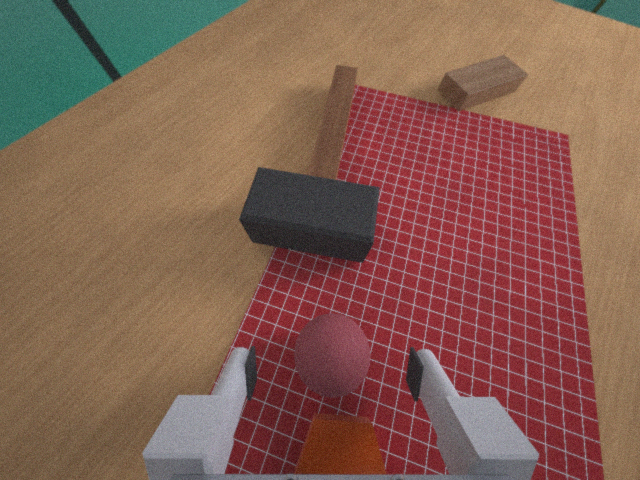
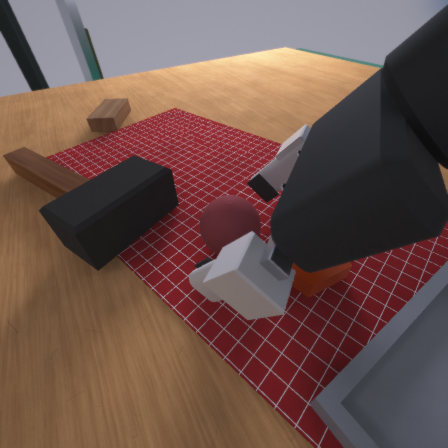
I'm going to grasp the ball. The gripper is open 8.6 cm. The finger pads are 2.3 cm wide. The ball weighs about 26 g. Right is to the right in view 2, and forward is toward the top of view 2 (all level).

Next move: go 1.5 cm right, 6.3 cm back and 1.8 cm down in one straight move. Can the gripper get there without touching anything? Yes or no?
No
